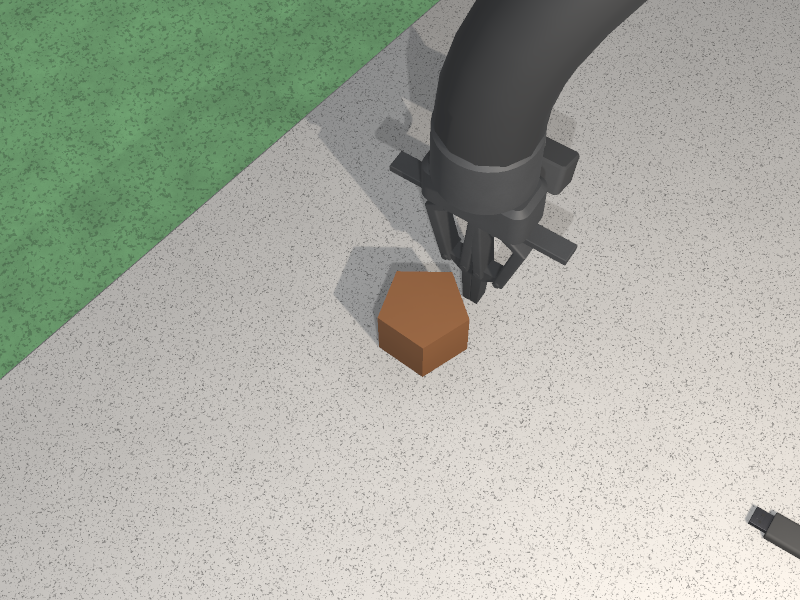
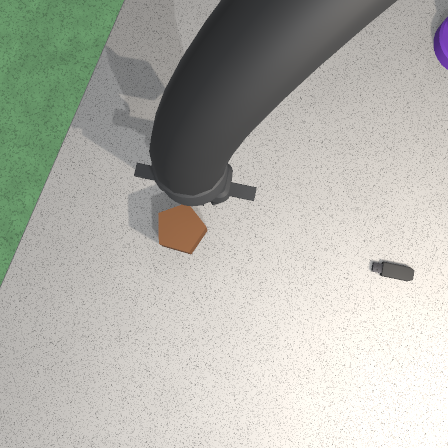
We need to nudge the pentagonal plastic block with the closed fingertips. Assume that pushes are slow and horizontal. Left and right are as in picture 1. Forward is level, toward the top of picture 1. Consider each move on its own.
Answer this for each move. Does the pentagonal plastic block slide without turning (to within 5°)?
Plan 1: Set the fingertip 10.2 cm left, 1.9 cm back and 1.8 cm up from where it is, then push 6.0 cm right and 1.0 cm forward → No.
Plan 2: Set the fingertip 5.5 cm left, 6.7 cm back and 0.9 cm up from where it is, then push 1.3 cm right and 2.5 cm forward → Yes.
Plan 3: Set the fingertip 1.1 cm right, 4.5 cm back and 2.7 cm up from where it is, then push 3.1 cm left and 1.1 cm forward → Yes.
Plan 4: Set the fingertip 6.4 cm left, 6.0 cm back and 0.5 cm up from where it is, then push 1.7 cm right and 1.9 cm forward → Yes.
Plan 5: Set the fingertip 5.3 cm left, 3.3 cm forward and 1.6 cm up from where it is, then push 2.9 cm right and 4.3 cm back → No.
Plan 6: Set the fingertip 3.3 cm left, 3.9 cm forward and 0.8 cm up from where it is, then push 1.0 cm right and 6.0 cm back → No.
